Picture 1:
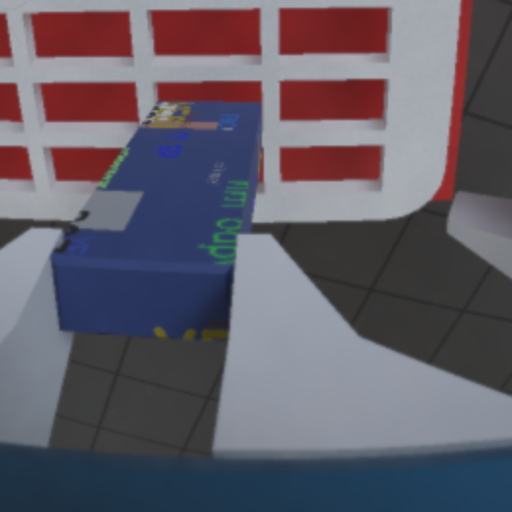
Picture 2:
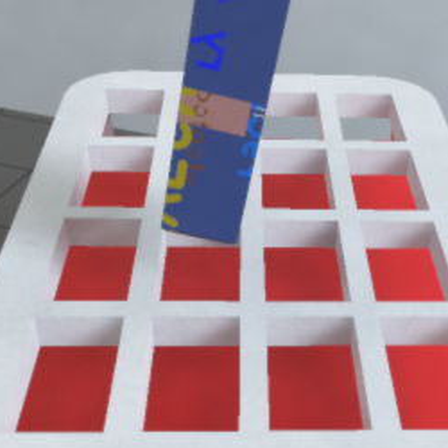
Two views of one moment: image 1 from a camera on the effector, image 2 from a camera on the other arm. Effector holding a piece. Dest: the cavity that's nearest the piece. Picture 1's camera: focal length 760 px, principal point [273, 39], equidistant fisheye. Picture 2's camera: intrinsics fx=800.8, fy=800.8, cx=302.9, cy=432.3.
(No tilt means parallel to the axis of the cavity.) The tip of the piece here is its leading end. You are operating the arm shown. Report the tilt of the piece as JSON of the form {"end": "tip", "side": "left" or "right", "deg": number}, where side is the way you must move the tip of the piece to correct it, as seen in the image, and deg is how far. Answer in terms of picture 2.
{"end": "tip", "side": "right", "deg": 12.1}

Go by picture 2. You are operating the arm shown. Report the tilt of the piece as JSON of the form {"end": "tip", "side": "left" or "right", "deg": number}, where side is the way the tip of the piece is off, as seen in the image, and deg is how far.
{"end": "tip", "side": "left", "deg": 12.1}

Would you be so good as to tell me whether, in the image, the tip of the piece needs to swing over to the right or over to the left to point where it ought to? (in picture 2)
It needs to swing 12.1° over to the right.

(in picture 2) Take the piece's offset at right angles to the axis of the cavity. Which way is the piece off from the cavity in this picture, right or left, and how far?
Right, 0.8 mm

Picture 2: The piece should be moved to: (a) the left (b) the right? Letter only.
a

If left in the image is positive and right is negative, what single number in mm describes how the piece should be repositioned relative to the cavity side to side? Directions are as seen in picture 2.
+0.8 mm

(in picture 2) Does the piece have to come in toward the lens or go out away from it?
out
